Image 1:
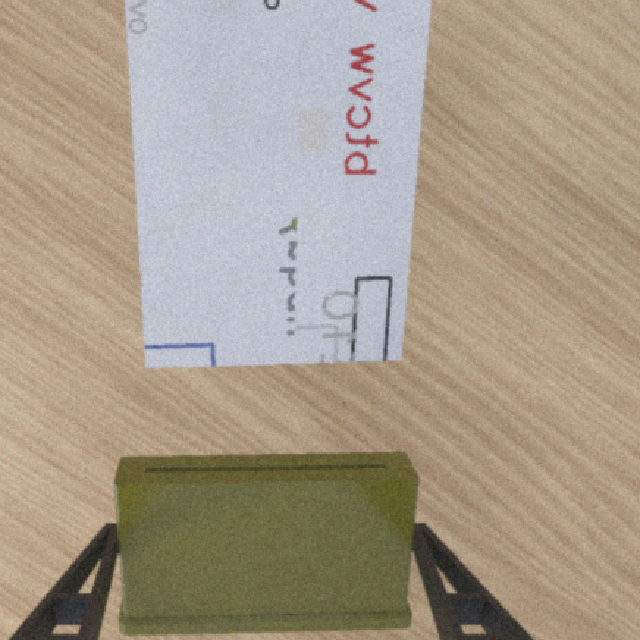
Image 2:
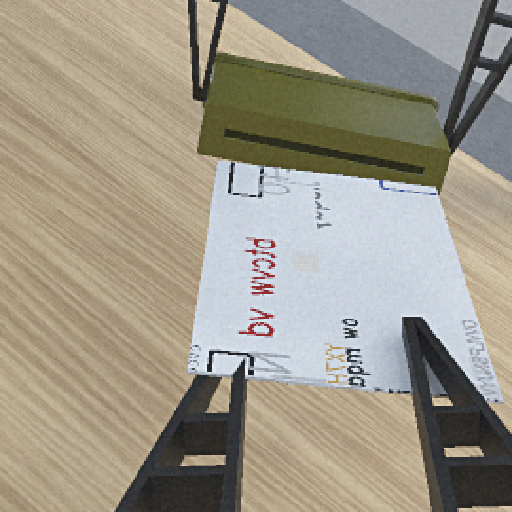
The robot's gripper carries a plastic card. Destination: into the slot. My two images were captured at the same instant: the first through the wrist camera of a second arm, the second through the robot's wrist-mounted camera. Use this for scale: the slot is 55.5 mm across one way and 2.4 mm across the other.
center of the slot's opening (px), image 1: (265, 467)
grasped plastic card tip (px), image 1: (275, 363)
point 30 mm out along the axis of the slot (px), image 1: (266, 341)
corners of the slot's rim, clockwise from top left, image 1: (145, 467), (384, 463), (386, 467), (144, 471)
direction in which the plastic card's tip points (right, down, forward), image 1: [0.00, 0.92, 0.40]
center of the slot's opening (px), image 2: (325, 152)
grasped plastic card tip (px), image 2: (328, 175)
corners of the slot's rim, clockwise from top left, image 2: (225, 129), (424, 167), (422, 175), (223, 137)
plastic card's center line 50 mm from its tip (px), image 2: (337, 279)
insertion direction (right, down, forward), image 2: [-0.05, -0.46, 0.88]
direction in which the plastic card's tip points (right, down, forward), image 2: [-0.05, -0.46, 0.88]
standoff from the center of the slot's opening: 27 mm
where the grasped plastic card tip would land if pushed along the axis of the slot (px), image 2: (324, 134)
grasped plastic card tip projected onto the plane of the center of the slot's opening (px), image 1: (273, 477)
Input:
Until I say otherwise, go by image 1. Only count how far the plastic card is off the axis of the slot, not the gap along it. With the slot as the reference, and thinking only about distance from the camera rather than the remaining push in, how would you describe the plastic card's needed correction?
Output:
Further from the camera
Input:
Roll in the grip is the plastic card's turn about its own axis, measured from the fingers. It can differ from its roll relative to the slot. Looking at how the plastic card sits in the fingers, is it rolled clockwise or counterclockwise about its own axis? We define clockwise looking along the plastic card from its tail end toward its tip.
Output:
clockwise
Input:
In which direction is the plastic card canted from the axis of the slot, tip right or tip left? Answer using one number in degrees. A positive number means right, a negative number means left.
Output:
0.0
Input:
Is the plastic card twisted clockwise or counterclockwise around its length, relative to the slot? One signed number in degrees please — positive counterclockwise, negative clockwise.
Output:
+4.2
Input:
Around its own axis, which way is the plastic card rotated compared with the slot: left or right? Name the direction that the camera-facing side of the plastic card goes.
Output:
right
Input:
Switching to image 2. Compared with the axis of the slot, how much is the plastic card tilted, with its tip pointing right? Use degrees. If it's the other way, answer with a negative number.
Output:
0.0
